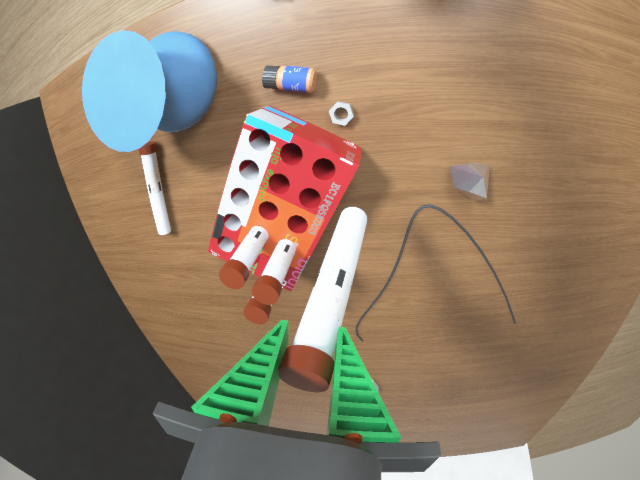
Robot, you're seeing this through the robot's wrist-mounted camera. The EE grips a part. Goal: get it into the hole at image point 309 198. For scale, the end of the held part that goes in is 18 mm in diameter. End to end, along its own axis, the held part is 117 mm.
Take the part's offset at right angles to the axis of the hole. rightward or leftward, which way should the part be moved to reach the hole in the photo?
leftward

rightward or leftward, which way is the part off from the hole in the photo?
rightward

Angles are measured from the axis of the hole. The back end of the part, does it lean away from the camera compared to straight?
Yes

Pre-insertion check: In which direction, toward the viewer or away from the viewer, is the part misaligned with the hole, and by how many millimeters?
Toward the viewer, 19 mm

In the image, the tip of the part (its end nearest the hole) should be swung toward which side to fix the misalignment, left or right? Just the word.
left

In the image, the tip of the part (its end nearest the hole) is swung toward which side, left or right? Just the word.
right
